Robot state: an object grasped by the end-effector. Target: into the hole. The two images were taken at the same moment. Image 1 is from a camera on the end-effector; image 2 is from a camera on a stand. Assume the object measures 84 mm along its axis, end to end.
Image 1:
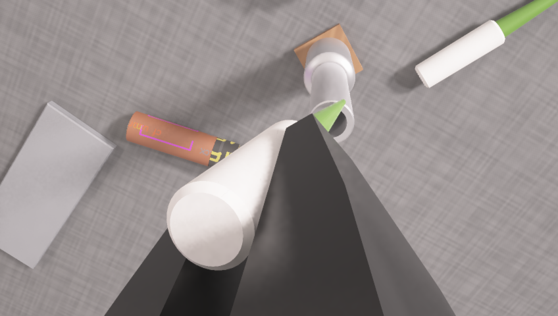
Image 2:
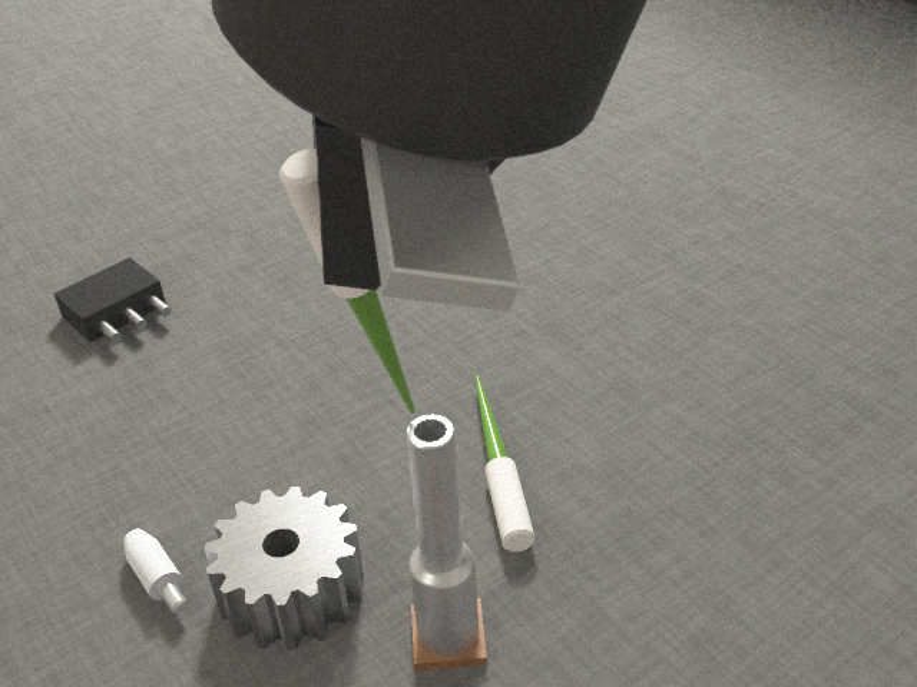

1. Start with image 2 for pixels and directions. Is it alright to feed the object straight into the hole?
No. Tilt the object's rear end 11 deg to the right and 8 deg further from the camera, pivoting on its tip. Shift the object 4.1 mm to the right and 5.8 mm nearer to the camera. Then slide it straight in.
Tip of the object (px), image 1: (343,102)
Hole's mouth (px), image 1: (331,122)
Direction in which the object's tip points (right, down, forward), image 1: [0.30, -0.27, 0.91]
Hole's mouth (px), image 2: (430,430)
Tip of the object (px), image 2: (412,411)
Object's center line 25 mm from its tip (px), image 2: (385,350)
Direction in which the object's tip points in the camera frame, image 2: [0.23, 0.64, 0.73]
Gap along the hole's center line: 1.8 mm
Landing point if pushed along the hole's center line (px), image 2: (413,416)
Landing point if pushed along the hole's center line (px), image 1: (342,100)
